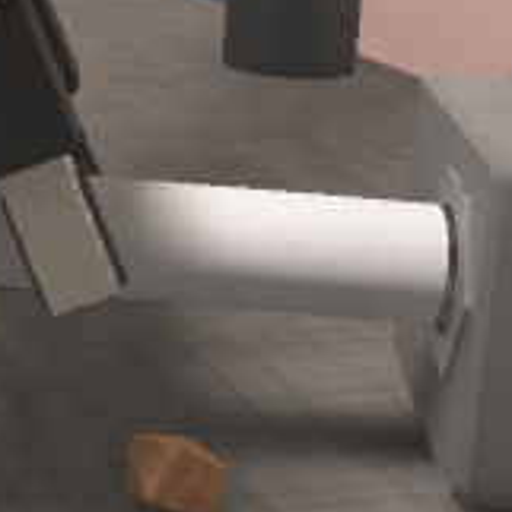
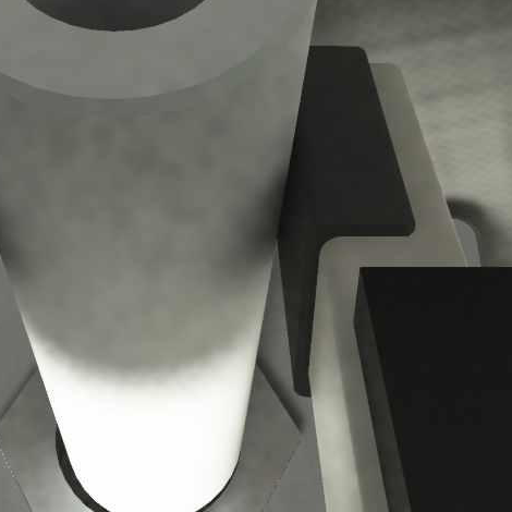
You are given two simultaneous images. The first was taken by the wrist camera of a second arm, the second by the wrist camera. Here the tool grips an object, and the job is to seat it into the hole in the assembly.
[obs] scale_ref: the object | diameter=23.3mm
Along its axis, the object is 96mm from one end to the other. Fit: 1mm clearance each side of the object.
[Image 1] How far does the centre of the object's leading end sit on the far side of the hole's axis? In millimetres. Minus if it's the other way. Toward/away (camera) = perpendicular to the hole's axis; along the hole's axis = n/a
+0.4

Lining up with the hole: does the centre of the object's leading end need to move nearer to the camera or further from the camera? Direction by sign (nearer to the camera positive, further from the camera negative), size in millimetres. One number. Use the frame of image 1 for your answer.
+0.4

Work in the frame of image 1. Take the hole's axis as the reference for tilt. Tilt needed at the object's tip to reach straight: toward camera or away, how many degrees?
Toward, 4°

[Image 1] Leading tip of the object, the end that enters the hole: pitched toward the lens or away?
Away

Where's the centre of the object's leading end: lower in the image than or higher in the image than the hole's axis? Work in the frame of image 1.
Higher

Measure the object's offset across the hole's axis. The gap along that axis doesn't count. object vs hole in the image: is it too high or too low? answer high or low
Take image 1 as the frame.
high
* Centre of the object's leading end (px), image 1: (431, 264)
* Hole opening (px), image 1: (443, 269)
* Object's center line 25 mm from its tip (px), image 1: (297, 253)
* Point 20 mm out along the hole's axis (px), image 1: (335, 262)
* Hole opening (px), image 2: (149, 434)
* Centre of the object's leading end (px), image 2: (154, 432)
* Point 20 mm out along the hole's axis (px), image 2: (154, 379)
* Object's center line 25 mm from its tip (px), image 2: (150, 368)
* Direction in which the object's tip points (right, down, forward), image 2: [-0.04, 0.49, 0.87]
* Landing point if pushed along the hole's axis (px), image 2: (154, 438)
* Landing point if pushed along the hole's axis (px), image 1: (443, 265)
